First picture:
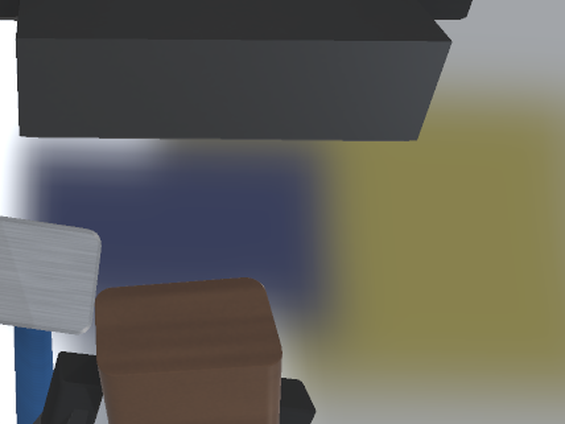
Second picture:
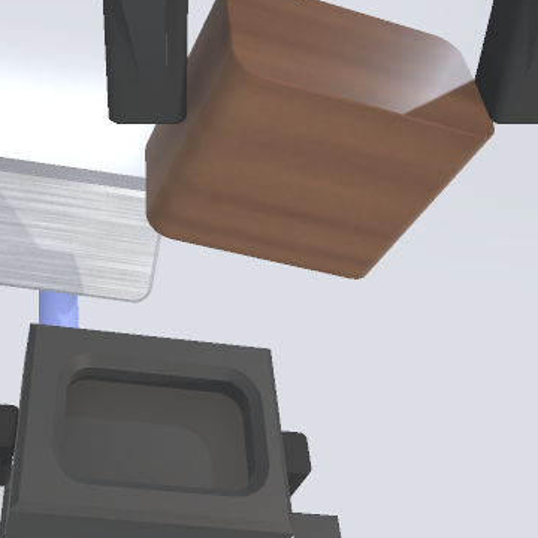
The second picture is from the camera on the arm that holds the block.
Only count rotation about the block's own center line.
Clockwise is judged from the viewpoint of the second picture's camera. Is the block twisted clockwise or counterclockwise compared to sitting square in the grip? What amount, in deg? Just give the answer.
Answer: counterclockwise, 2 deg

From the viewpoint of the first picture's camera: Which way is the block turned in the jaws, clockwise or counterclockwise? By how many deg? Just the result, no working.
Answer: clockwise, 2 deg

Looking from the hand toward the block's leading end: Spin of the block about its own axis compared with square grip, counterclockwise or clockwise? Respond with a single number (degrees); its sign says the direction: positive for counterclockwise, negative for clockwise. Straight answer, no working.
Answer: 2
